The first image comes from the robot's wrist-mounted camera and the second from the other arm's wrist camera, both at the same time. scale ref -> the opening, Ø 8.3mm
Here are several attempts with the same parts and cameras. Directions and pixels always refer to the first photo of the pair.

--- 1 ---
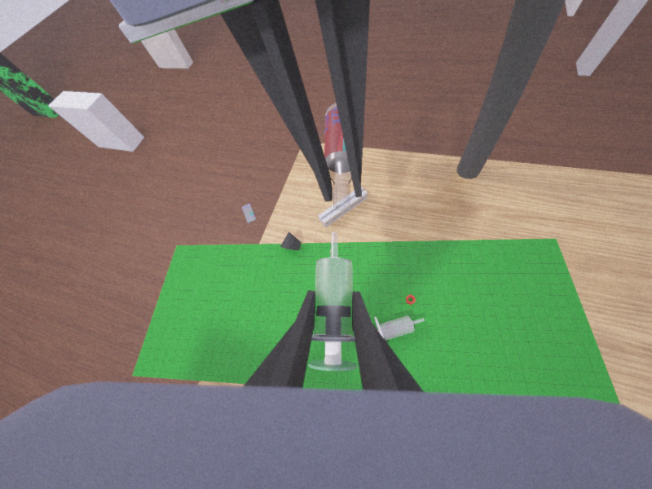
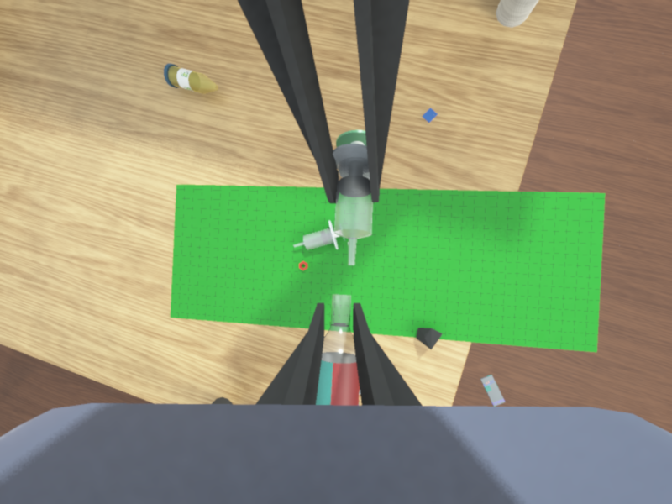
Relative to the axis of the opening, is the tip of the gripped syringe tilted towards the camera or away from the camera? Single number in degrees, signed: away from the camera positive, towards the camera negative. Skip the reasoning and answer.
0.0
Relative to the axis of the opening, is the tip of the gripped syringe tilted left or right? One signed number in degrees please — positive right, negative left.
-0.1
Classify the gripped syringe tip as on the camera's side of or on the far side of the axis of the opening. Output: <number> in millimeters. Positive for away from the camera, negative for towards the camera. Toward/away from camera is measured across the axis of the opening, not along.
1.2
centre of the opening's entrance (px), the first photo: [341, 207]
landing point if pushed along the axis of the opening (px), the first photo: [334, 208]
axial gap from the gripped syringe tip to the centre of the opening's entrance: 18.5 mm

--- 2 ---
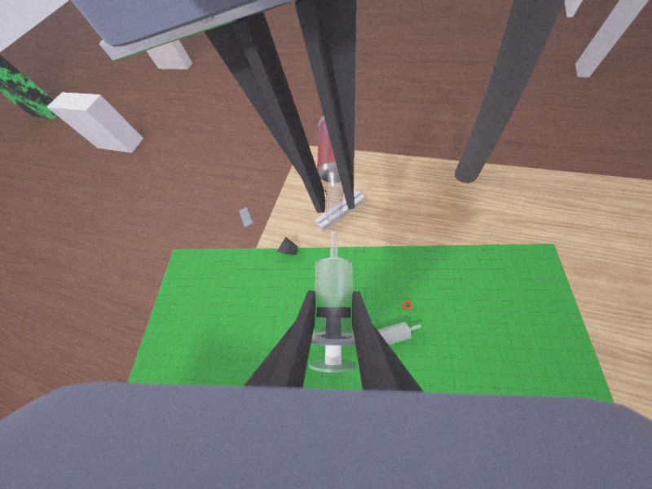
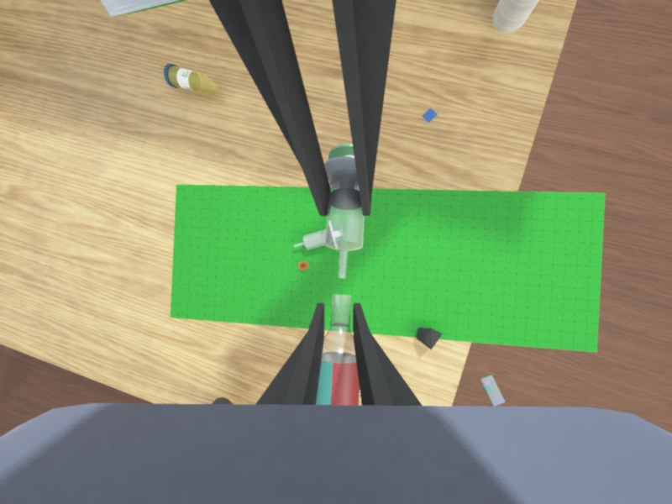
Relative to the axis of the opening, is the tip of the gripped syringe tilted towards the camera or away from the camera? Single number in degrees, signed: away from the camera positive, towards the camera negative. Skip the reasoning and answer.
-3.8
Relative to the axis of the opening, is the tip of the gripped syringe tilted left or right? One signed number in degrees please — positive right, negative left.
-0.4
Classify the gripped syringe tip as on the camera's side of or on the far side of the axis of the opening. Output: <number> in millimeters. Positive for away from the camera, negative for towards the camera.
-2.1
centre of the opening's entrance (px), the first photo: [334, 219]
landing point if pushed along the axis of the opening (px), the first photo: [334, 218]
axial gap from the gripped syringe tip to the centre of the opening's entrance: 10.2 mm

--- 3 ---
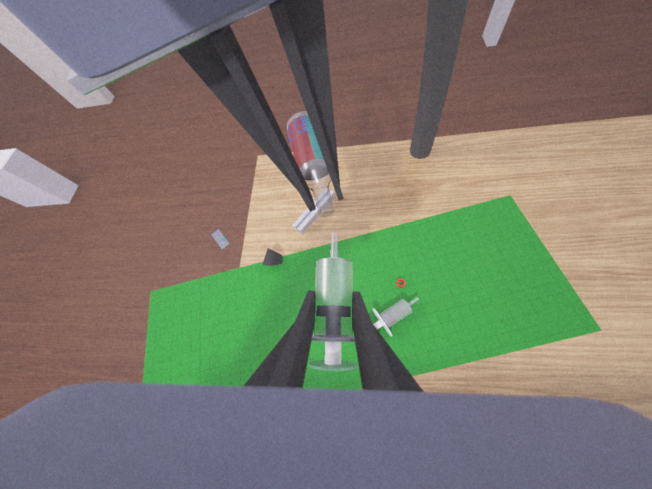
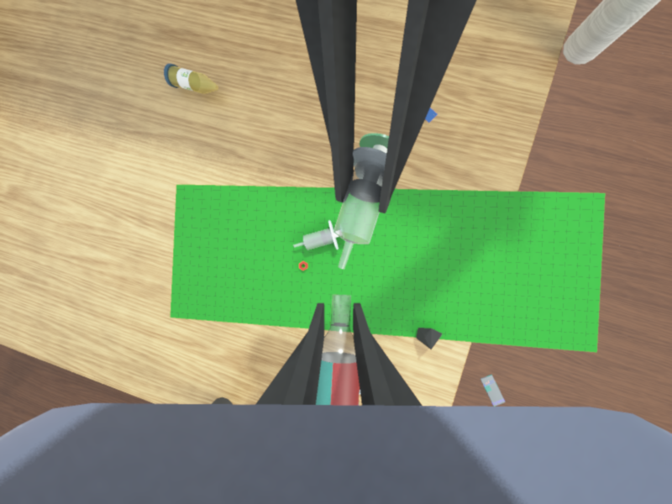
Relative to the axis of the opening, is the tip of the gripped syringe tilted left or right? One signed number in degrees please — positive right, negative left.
15.3
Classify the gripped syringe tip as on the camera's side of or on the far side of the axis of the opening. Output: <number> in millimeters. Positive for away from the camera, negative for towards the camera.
-1.4
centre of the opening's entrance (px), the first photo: [327, 213]
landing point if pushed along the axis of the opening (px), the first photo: [328, 212]
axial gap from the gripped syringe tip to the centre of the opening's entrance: 16.0 mm

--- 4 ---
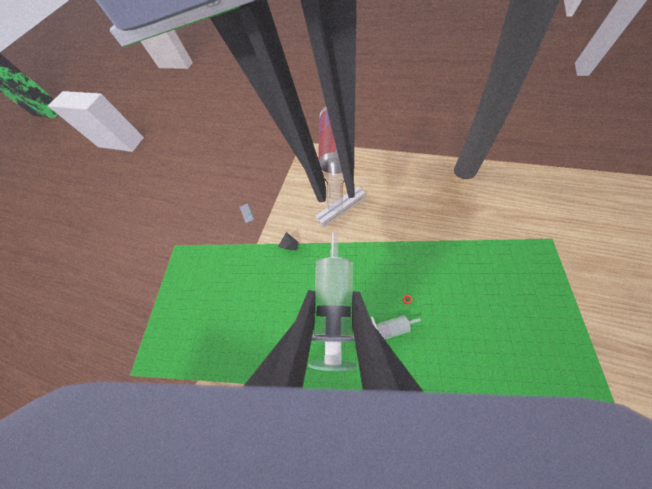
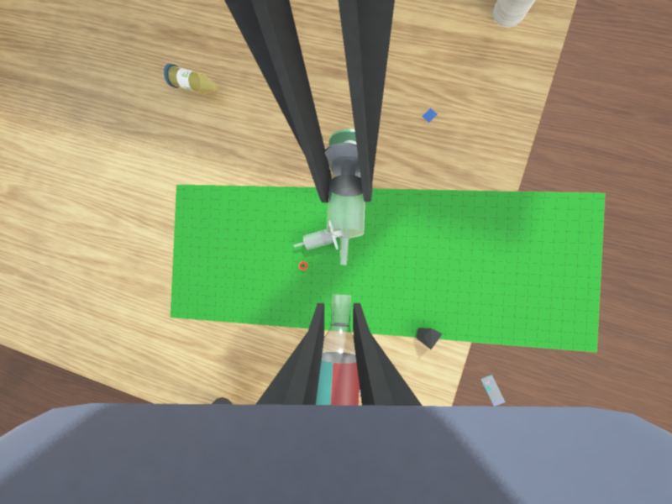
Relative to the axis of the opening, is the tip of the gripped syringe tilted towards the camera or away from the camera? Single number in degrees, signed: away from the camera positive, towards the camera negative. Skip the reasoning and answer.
0.0
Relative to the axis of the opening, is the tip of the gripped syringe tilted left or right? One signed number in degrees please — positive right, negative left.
0.0
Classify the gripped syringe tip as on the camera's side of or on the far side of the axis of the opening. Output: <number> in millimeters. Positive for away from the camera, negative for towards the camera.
0.0
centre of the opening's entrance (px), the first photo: [334, 208]
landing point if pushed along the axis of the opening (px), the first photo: [334, 208]
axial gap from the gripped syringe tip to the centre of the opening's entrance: 18.6 mm
